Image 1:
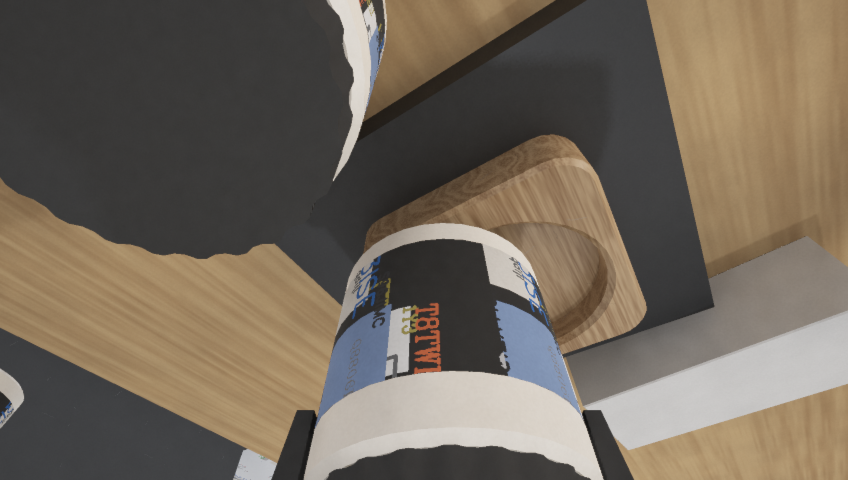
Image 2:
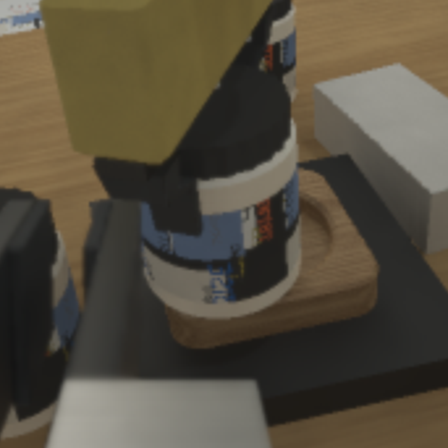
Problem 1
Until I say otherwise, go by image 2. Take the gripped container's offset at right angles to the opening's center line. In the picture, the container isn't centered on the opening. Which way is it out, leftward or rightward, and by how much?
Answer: Leftward, 15.4 mm

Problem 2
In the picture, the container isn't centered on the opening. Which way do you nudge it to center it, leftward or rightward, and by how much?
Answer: Rightward, 15.4 mm

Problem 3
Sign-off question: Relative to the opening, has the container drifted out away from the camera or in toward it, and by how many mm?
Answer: In toward the camera, 23.7 mm
